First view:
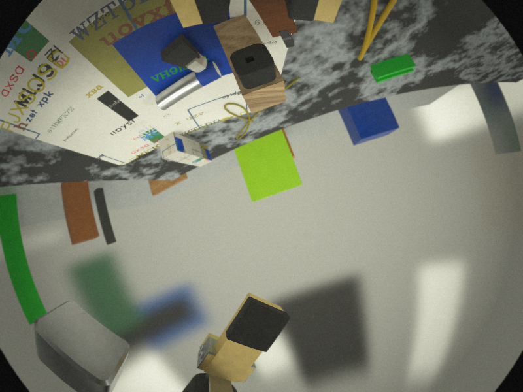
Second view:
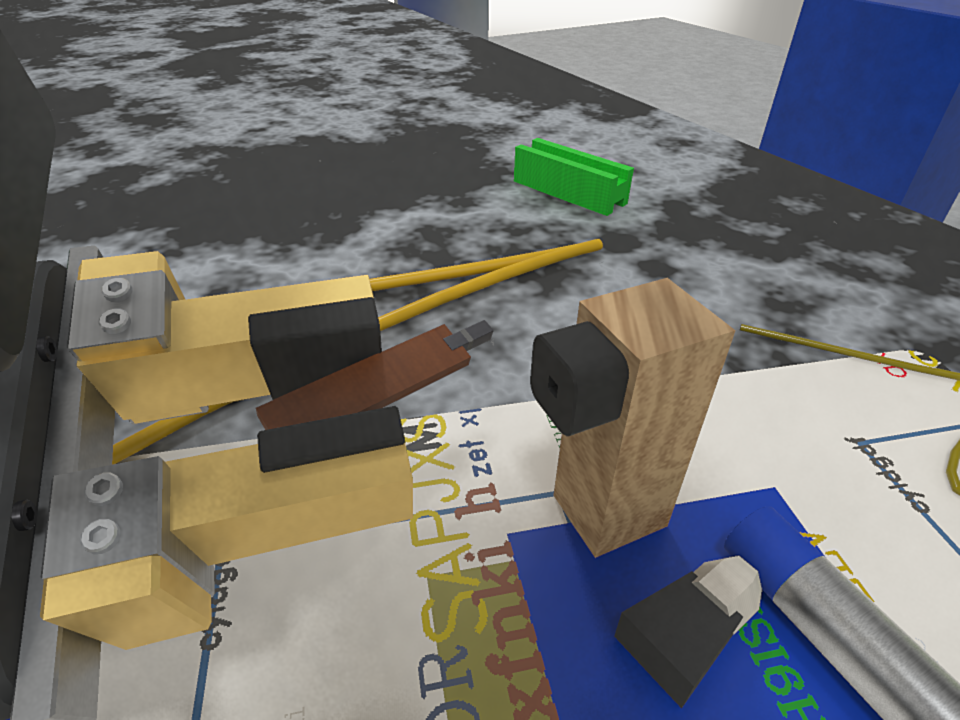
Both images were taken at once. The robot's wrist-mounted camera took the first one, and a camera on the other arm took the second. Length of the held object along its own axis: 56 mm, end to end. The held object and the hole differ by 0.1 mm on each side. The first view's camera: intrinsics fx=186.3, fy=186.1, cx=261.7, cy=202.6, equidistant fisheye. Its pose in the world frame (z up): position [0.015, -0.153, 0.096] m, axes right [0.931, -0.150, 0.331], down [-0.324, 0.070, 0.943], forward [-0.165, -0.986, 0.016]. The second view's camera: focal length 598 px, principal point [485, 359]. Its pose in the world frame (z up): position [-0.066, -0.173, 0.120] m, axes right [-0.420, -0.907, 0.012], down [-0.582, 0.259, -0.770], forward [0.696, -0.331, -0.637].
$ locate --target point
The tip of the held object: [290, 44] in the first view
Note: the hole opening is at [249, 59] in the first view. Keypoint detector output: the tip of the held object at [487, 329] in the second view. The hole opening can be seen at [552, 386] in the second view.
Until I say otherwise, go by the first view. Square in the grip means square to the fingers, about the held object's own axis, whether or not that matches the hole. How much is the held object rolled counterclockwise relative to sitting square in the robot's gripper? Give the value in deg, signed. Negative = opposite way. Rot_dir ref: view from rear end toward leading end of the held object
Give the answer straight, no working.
1
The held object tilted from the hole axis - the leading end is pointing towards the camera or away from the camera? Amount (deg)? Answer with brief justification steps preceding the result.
If it were straight, the held object would be seen about 45° from end-on
It's seen about 41° from end-on
Its rear end leans 45 - 41 = 4° towards the camera, so its leading end points away from the camera
Answer: away, 4 degrees
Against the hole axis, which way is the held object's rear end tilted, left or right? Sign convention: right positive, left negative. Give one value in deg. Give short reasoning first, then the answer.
Leading end at [290, 44]
20 mm back along its center line: [277, 17]
If it were straight, that would be at [288, 13]
The difference has a component of 11.7 px left
At about 2.55 px/mm, that's 11.7 / 2.55 = 4.6 mm
Its rear end leans asin(4.6 / 20) = 13° that way, so its leading end points right
Answer: -13
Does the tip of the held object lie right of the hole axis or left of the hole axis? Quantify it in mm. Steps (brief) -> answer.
Leading end at [290, 44], hole at [249, 59]
Gap along the axis ≈ 7.3 mm
Pushed straight in, it lands at [290, 53]
Its miss has a component of 41.5 px right
Scale that way ≈ 1.98 px/mm
Offset = 41.5 / 1.98 = 21.0 mm
Answer: right, 21.0 mm
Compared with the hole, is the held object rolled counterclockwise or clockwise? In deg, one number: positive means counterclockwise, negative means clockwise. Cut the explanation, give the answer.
-18
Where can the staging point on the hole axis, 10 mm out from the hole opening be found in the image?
[245, 47]
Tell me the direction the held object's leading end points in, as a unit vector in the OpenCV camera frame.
[0.37, -0.14, 0.92]
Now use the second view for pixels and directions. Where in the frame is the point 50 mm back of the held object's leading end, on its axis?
[298, 418]
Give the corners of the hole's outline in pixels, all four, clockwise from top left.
[549, 374], [558, 385], [556, 399], [547, 388]
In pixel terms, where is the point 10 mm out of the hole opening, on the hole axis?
[514, 399]
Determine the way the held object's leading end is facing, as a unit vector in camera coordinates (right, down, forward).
[0.78, -0.39, 0.48]
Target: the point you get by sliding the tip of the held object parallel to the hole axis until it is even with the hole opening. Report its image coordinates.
[513, 322]
